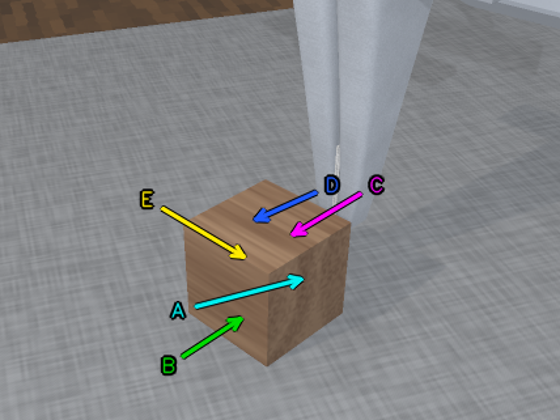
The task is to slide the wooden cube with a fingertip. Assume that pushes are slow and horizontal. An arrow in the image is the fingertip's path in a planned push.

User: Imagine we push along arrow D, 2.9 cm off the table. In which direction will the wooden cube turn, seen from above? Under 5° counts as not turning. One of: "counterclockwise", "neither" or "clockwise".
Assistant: counterclockwise
